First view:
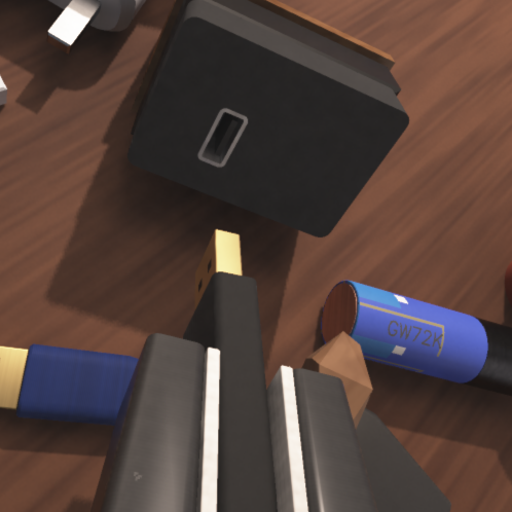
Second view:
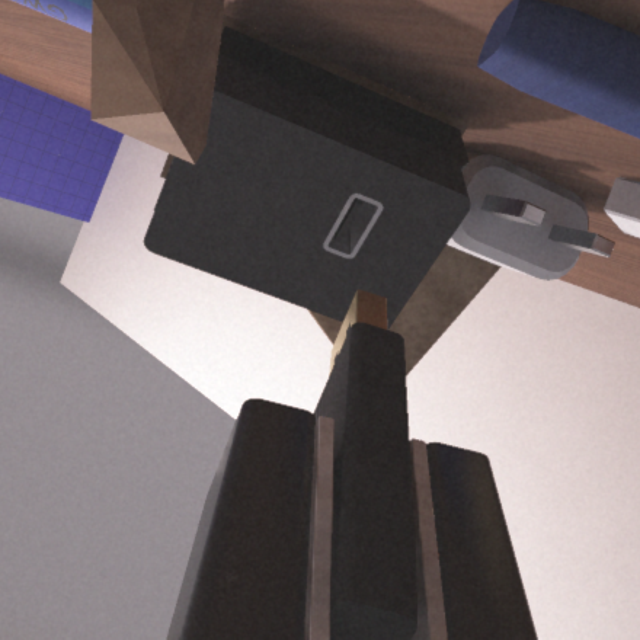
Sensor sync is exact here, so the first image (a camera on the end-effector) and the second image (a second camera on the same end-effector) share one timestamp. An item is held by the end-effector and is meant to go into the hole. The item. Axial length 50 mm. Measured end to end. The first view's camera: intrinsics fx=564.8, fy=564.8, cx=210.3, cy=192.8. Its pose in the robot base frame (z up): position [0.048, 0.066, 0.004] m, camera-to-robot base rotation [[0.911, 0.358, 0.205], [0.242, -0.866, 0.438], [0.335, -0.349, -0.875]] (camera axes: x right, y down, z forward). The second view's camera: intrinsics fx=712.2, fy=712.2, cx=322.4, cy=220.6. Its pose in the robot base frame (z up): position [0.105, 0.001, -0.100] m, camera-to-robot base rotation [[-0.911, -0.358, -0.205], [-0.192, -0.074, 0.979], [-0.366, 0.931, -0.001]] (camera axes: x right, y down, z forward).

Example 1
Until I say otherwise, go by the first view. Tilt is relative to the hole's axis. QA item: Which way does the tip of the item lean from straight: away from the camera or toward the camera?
The tip leans 6° toward the camera.
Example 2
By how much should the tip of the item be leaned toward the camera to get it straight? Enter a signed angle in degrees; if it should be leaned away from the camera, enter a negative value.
-6°
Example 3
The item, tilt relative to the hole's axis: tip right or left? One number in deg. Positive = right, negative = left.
-2
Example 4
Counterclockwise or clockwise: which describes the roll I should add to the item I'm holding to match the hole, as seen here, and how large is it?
Clockwise, 6°.
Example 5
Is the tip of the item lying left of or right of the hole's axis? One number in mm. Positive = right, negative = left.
-0.5
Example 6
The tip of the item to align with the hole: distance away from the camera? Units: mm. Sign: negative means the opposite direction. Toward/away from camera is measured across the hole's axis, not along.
-5.5
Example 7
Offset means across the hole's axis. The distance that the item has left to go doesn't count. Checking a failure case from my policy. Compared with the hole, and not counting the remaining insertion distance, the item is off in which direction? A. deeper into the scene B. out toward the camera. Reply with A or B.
A
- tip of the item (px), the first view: [216, 254]
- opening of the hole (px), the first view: [222, 138]
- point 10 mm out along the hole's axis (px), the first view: [221, 161]
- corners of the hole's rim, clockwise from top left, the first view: [224, 111], [244, 120], [220, 164], [201, 156]
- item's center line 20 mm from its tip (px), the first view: [219, 350]
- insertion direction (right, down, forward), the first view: [0.03, -0.55, 0.83]
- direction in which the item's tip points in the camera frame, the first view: [-0.01, -0.64, 0.77]
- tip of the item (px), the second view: [358, 325]
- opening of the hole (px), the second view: [352, 226]
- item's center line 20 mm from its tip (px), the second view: [354, 421]
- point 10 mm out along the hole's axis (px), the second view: [352, 258]
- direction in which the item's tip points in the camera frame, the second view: [0.07, -0.45, 0.89]
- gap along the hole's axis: 33.6 mm
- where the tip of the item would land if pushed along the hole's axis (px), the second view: [356, 202]
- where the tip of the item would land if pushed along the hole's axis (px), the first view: [219, 159]
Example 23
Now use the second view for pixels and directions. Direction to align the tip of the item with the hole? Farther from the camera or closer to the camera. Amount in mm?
5.4 mm farther
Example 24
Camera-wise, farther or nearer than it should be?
Nearer
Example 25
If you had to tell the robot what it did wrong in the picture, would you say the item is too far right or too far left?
I'd say it's too far right.
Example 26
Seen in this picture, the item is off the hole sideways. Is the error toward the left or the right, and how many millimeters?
Toward the right, 0.7 mm
